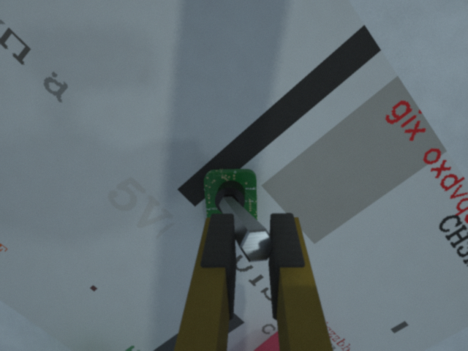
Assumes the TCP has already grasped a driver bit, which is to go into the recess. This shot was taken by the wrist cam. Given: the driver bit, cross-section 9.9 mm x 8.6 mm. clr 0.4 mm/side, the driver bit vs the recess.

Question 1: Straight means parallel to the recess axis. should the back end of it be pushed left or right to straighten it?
left

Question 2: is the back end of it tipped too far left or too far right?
right

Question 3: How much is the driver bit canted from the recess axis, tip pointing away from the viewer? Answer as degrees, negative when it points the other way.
+18

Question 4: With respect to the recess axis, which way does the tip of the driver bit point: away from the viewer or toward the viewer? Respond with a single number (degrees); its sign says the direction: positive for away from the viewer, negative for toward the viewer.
+18

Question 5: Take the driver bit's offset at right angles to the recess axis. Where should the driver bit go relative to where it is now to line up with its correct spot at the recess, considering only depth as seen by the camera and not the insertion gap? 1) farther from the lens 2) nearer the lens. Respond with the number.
1

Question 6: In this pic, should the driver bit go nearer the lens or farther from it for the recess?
Farther

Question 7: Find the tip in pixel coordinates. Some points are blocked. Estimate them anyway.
(227, 204)

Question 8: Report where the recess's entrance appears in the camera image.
(229, 201)

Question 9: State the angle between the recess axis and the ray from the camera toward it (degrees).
24°

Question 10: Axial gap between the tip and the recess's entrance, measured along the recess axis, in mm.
9 mm

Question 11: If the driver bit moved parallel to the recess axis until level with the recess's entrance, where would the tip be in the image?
(228, 198)
